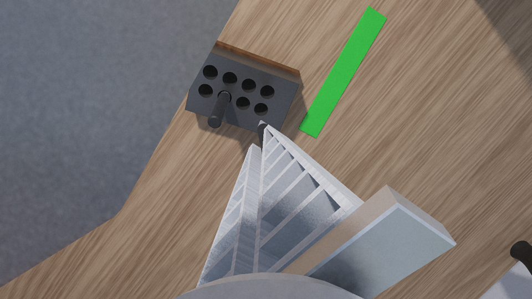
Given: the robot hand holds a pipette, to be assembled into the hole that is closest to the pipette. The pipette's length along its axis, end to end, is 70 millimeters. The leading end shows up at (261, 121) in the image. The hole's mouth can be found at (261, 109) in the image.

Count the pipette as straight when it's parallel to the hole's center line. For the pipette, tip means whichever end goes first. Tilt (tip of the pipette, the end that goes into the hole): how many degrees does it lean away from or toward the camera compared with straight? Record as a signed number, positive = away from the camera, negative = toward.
10°
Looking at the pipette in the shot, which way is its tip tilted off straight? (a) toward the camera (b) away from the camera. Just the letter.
b
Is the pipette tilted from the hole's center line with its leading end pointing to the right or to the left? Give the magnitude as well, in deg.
Left, 5°
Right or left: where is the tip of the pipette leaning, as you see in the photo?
left
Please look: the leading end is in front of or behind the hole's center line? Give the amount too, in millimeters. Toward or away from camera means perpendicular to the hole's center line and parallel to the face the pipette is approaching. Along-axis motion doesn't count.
Behind, 0.3 mm
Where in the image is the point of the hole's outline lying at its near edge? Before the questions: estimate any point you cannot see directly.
(261, 102)
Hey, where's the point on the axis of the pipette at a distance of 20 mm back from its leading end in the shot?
(263, 128)
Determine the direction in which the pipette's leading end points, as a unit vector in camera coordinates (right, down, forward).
[-0.10, -0.36, 0.93]
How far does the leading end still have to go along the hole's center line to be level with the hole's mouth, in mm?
22.1 mm
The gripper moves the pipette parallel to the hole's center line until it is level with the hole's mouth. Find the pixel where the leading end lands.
(261, 109)
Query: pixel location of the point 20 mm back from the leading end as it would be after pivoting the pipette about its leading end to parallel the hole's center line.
(260, 133)
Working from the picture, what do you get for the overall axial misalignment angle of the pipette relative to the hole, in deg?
11°
